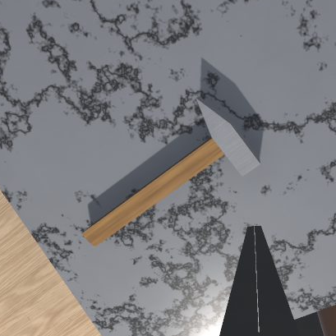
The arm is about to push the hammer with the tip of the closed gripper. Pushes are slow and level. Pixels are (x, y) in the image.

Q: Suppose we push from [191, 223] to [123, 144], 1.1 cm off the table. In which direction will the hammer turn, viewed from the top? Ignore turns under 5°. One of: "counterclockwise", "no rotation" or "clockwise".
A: clockwise
